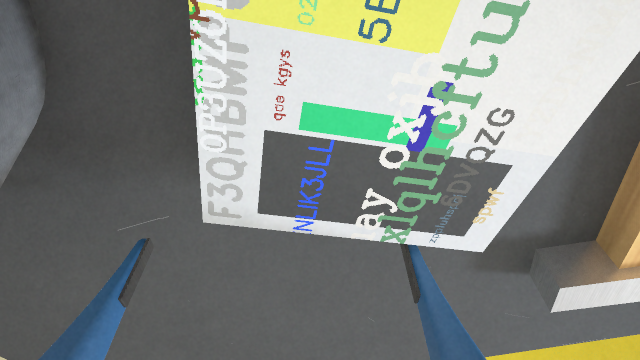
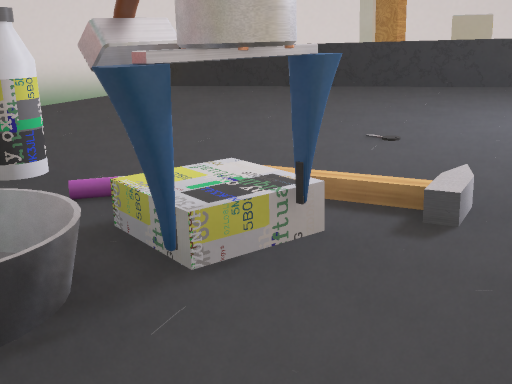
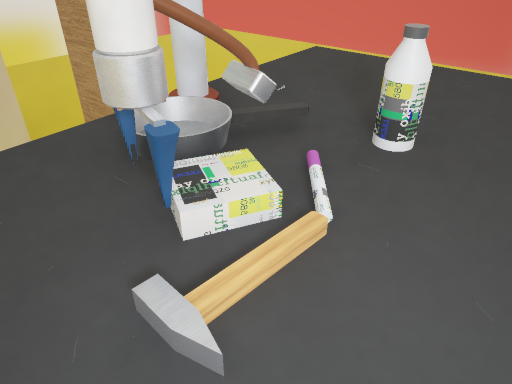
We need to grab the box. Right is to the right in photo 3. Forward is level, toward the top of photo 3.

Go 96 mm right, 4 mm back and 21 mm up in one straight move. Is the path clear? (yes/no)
no
